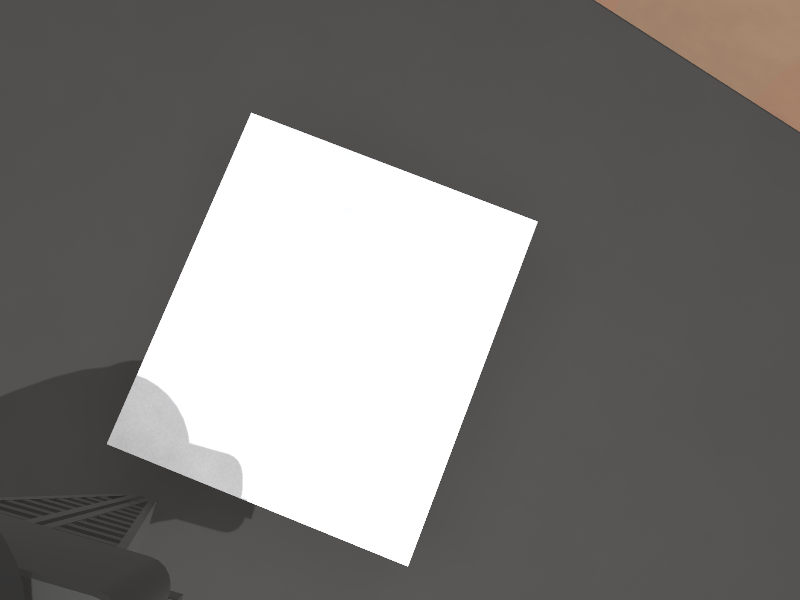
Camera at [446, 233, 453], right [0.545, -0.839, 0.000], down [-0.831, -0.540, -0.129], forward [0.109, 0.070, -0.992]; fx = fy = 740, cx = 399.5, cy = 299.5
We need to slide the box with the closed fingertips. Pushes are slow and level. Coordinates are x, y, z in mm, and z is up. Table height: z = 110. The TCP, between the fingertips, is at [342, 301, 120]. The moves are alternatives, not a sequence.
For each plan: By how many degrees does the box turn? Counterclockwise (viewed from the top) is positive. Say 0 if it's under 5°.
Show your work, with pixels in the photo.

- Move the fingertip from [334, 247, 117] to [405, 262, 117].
Center of mass: [330, 334]
Path: [230, 596] to [294, 438]
Looking along the push, its line passes 1 mm right of the center of mass.
That leaves almost no lever to turn it.
Answer: 0

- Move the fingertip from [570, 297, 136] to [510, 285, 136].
Center of mass: [330, 334]
Path: [428, 85] to [379, 208]
The line of the push goes through the center of mass.
That leaves almost no lever to turn it.
Answer: 0

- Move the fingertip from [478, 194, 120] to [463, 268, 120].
Center of mass: [330, 334]
Path: [511, 383] to [354, 322]
Looking along the push, its line passes 9 mm right of the center of mass.
Pushing on the right turns it counterclockwise.
Answer: 9

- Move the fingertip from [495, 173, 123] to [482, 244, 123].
Center of mass: [330, 334]
Path: [571, 378] to [422, 315]
Looking along the push, its line passes 24 mm right of the center of mass.
Pushing on the right turns it counterclockwise.
Answer: 11

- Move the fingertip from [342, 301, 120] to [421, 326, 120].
Center of mass: [330, 334]
Path: [139, 511] to [196, 329]
Looking along the push, its line passes 60 mm left of the center of mass.
Pushing on the left turns it clockwise.
Answer: -23
